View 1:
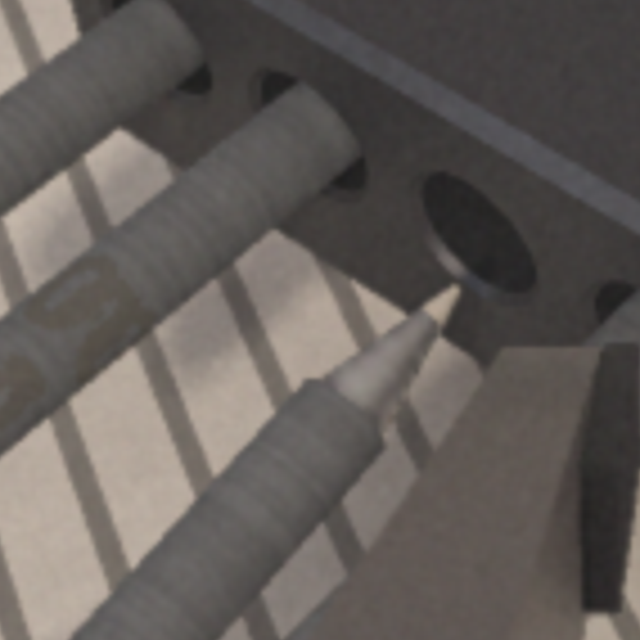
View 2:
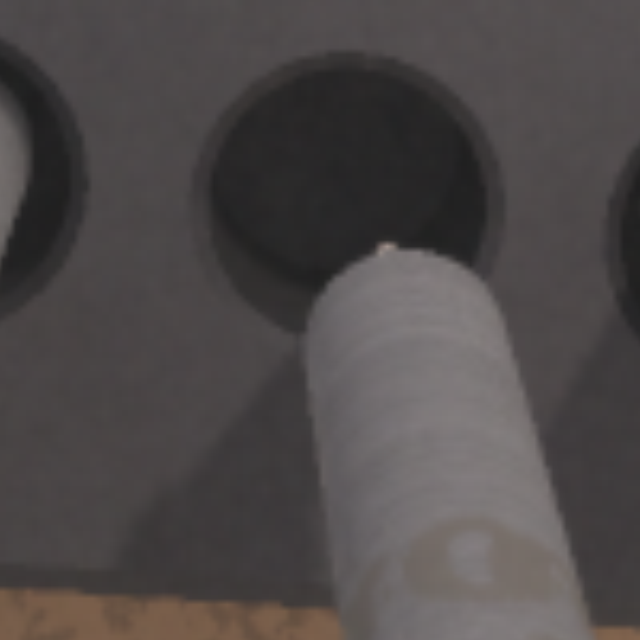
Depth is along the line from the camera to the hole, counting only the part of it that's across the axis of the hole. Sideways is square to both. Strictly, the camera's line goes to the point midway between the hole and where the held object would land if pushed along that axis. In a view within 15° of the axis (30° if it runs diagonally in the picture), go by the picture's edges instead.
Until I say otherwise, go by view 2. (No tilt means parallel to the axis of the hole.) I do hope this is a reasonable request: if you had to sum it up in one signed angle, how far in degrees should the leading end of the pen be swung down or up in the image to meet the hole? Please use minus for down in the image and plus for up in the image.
-8°

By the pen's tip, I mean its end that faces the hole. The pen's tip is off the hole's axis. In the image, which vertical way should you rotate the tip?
Down

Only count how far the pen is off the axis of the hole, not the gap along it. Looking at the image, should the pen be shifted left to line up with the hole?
Yes

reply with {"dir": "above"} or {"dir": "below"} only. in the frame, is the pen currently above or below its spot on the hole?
{"dir": "below"}
